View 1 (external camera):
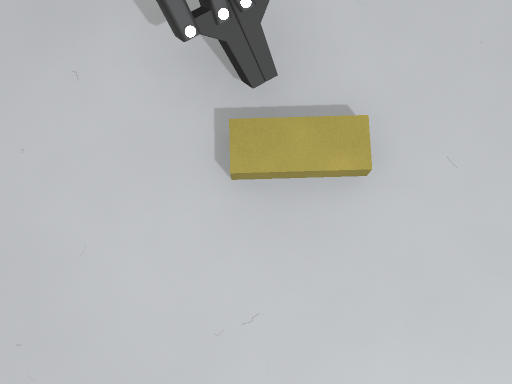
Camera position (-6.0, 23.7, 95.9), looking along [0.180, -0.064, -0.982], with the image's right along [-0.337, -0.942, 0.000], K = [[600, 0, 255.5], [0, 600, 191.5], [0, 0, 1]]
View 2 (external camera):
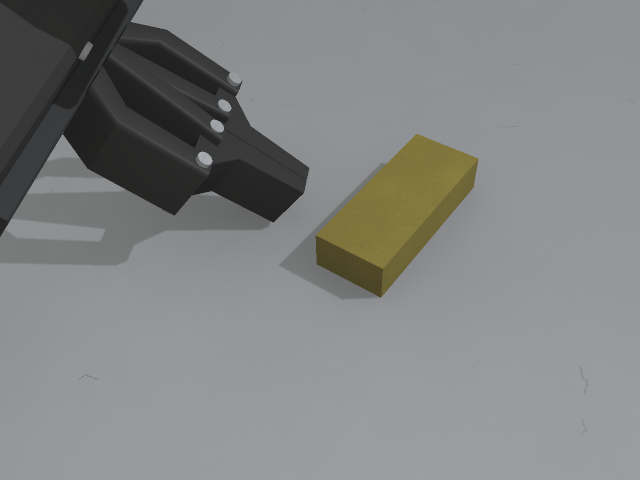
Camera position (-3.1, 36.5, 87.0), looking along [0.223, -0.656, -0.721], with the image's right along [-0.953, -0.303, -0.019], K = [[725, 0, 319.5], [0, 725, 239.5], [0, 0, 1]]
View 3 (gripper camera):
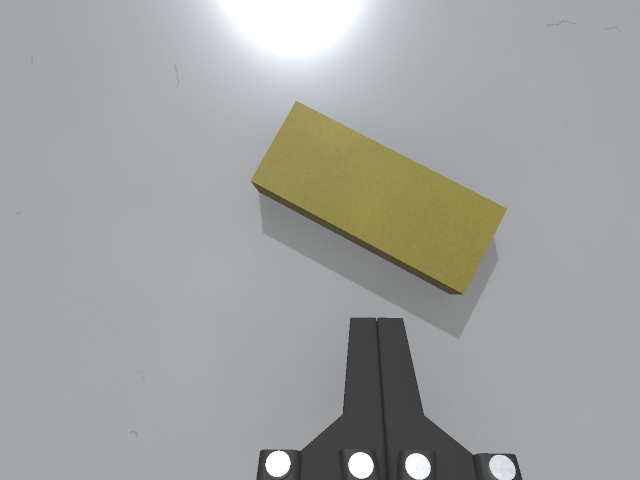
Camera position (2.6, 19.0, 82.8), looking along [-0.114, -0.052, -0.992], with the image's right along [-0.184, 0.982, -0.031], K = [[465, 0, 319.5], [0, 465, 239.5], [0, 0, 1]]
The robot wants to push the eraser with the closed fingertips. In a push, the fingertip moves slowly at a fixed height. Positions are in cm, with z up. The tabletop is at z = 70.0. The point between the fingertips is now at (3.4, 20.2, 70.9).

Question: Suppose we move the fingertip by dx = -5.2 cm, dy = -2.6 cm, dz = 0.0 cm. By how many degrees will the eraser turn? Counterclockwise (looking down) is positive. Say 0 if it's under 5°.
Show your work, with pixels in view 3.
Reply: The push goes from (374, 338) to (312, 123).
In view 3, it goes mostly up.
The center of mass is at (375, 199).
The push's line passes left of the center of mass.
Pushing up, left of the center of mass, turns it clockwise.
Answer: -29

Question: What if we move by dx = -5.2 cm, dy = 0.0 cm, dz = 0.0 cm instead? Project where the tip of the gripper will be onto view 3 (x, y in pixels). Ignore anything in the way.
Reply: (407, 141)

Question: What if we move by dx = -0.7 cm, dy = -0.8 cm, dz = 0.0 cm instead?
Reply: (349, 304)
